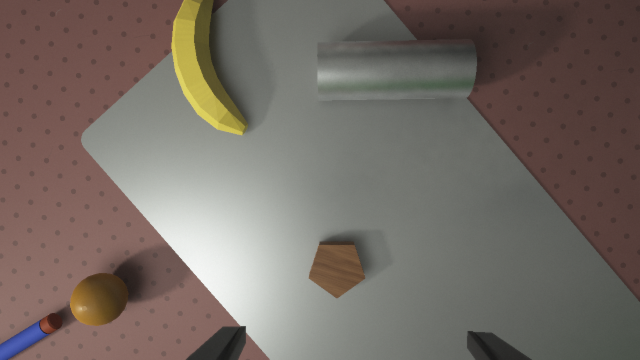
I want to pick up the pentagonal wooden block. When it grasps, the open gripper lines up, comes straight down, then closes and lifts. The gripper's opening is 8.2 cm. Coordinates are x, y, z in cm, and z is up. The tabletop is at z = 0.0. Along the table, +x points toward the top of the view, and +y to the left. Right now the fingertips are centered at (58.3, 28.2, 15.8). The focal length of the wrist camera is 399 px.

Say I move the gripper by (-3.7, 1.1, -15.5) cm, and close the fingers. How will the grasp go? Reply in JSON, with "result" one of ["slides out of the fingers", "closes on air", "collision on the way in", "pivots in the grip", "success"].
{"result": "slides out of the fingers"}
